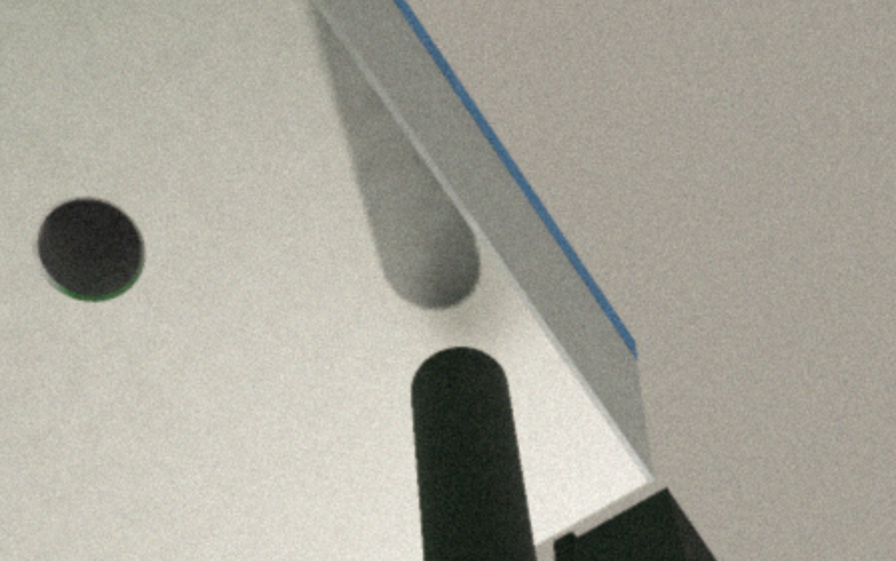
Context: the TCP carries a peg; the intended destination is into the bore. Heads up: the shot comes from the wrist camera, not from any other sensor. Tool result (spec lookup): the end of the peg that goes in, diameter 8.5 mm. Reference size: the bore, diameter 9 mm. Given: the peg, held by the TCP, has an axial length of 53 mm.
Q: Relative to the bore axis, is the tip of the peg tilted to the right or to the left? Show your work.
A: Tip at (459, 391)
20 mm back along its center line: (473, 508)
If it were straight, that would be at (458, 503)
The difference has a component of 16.6 px to the right
At about 12.79 px/mm, that's 16.6 / 12.79 = 1.3 mm
Its back end leans asin(1.3 / 20) = 4° that way, so its tip points to the left
So: left
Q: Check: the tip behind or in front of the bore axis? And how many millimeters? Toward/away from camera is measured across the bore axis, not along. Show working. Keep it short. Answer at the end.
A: Tip at (459, 391), bore at (88, 249)
Gap along the axis ≈ 7.1 mm
Pushed straight in, it lands at (460, 356)
Its miss has a component of 29.3 px away from the viewer
Scale that way ≈ 10.5 px/mm
Offset = 29.3 / 10.5 = 2.8 mm
So: behind, 2.8 mm
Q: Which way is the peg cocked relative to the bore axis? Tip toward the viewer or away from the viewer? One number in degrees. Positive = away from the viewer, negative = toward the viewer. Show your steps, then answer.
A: Tip at (459, 391)
20 mm back along its center line: (473, 508)
If it were straight, that would be at (458, 503)
The difference has a component of 2.3 px away from the viewer
At about 11.34 px/mm, that's 2.3 / 11.34 = 0.2 mm
Its back end leans asin(0.2 / 20) = 1° that way, so its tip points toward the viewer
So: -1
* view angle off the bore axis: 24°
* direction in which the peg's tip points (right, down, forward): [-0.06, -0.51, 0.86]
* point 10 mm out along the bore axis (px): (70, 296)
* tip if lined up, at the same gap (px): (75, 281)
